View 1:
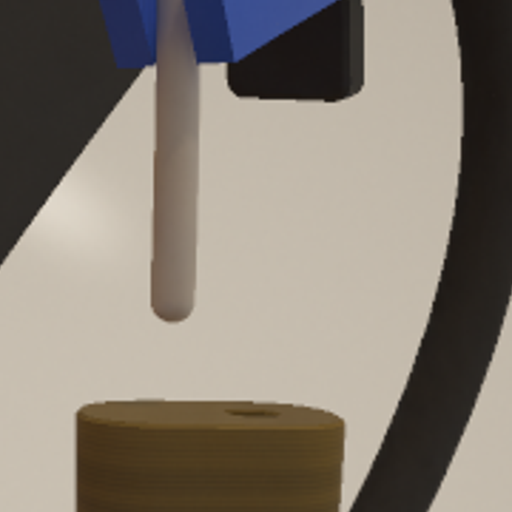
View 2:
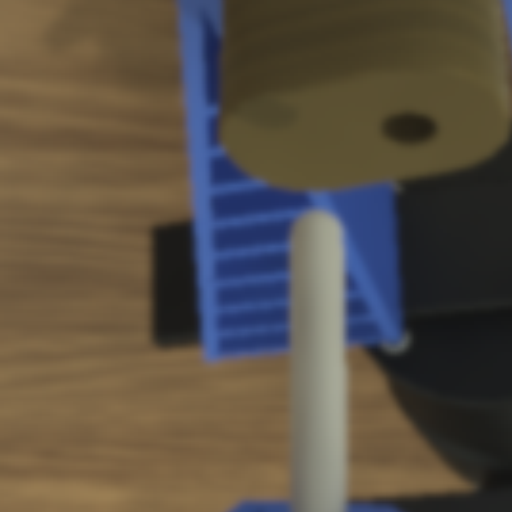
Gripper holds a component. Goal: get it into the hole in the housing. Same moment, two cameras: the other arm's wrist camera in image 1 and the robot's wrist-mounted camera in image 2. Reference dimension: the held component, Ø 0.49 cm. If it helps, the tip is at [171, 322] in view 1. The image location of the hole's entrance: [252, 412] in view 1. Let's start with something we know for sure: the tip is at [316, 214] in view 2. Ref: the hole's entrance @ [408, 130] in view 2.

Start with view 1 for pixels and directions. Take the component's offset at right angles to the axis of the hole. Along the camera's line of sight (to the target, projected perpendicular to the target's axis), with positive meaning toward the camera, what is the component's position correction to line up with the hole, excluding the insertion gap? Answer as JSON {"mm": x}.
{"mm": 1.2}
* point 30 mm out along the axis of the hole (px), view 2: [415, 412]
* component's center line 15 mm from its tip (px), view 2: [317, 354]
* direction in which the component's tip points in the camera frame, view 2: [0.05, -0.95, 0.30]
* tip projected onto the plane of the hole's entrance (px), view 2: [316, 131]
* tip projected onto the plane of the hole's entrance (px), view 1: [170, 408]
